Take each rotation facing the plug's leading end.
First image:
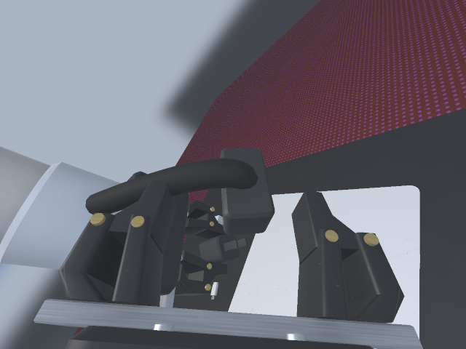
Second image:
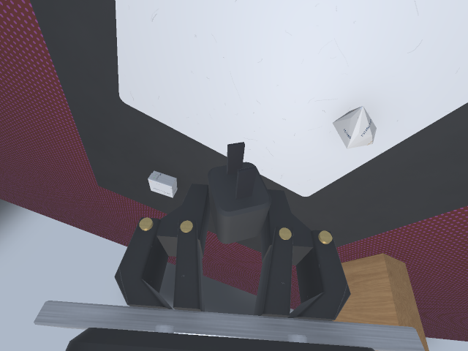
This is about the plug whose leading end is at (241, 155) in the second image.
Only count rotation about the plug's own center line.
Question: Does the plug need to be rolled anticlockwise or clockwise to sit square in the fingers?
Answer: Clockwise
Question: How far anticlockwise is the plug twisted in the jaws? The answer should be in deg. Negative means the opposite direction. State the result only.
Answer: +20
